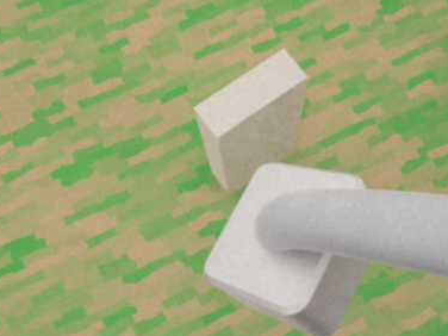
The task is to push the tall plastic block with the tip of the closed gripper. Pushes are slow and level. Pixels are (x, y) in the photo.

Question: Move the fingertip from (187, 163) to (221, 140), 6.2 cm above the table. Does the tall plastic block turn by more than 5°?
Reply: No.
